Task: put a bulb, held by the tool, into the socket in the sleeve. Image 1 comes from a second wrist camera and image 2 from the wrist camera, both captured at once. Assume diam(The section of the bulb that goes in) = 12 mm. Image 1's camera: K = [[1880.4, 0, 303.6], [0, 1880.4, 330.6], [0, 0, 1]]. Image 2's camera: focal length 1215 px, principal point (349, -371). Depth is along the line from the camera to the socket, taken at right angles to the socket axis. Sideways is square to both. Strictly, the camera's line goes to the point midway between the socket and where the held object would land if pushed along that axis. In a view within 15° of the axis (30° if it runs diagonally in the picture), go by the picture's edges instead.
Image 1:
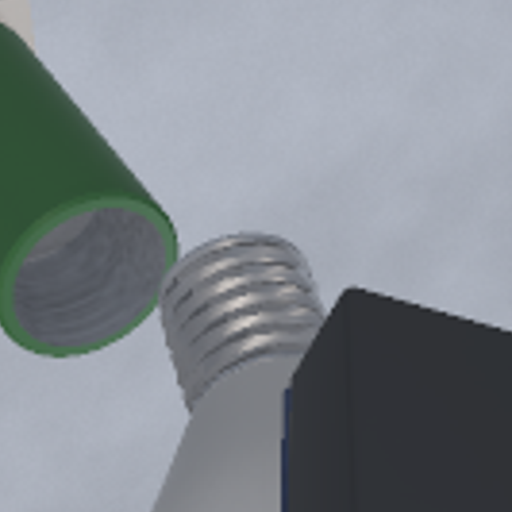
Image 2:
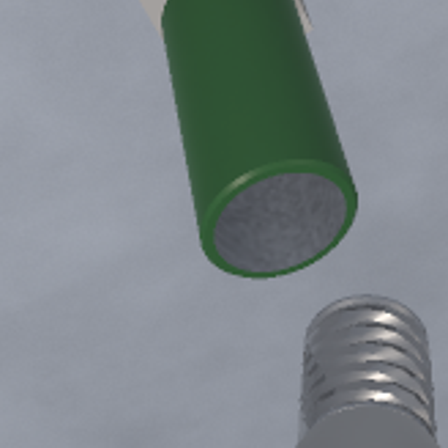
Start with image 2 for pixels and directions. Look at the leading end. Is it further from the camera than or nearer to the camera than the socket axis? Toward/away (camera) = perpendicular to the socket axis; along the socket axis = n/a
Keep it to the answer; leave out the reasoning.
further
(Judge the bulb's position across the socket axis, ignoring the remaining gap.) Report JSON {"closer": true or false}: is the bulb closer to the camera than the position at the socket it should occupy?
{"closer": false}
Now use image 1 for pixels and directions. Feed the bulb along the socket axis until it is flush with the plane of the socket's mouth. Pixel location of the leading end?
(174, 212)
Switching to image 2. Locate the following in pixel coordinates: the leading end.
(366, 342)
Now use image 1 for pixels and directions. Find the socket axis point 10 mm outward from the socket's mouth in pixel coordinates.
(145, 353)
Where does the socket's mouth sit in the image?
(90, 279)
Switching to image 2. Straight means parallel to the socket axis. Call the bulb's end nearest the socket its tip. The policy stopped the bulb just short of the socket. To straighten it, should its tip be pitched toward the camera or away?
Its tip should be pitched toward the camera.
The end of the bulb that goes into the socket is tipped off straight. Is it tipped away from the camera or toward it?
away
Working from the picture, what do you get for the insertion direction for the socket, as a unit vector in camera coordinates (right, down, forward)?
[-0.26, -0.41, 0.87]
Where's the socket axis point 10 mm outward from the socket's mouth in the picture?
(304, 317)
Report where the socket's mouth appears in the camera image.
(281, 223)
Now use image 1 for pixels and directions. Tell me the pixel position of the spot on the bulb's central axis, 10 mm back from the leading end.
(264, 386)
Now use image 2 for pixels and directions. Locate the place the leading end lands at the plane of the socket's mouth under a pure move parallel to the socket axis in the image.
(339, 251)
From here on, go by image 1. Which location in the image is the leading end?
(231, 281)
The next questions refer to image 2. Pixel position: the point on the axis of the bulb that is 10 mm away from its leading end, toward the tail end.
(367, 441)
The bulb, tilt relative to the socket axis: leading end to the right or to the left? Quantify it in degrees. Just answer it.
13° right
